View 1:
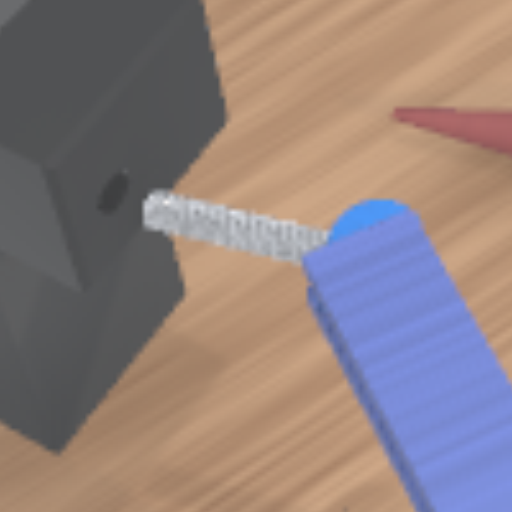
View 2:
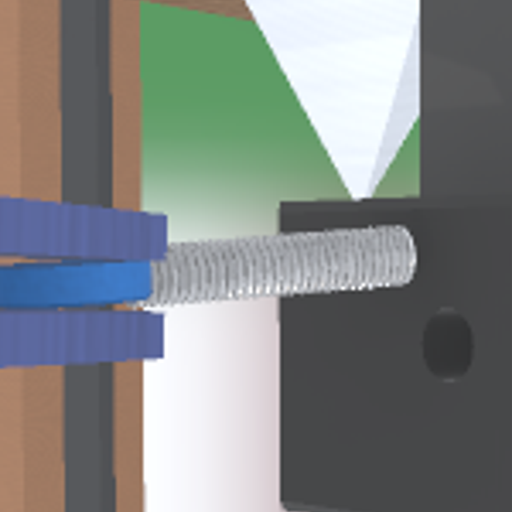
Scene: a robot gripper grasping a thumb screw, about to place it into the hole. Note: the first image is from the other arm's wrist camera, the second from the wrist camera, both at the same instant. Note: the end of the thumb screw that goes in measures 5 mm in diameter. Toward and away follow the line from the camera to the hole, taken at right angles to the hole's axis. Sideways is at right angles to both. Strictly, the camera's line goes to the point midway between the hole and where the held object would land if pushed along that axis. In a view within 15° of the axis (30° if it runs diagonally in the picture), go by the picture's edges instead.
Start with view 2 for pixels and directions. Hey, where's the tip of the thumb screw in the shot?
(401, 255)
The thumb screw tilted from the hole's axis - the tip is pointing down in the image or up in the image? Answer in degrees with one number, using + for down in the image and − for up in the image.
-3
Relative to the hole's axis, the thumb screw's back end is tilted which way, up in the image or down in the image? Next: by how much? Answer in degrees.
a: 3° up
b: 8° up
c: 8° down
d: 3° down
d
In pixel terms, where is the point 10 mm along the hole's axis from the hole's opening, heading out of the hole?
(353, 349)
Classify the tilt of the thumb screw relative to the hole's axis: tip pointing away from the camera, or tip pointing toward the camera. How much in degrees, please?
toward, 12°
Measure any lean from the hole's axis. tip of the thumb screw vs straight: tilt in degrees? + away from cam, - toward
-12°
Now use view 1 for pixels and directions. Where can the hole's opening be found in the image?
(113, 193)
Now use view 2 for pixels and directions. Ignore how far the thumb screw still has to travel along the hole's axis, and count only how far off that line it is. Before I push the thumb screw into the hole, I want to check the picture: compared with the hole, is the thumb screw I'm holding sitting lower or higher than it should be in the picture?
higher
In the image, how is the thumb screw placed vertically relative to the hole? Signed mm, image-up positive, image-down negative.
+7 mm
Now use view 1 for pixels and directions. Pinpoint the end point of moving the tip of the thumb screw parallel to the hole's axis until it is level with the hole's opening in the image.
(142, 203)
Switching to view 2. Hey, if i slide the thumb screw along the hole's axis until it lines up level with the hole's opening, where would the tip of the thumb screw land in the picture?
(414, 255)
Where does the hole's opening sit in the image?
(447, 345)
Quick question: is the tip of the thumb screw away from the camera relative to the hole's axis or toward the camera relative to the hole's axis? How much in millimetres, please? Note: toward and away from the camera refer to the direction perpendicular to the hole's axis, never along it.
away, 4 mm
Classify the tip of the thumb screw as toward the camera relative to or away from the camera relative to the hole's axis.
away
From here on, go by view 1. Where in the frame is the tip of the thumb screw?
(151, 208)
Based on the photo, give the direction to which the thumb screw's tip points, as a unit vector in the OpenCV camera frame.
[-0.95, -0.17, 0.26]
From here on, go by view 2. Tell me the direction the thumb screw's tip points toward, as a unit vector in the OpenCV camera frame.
[0.92, -0.08, 0.39]
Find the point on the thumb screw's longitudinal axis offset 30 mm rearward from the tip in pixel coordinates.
(61, 282)
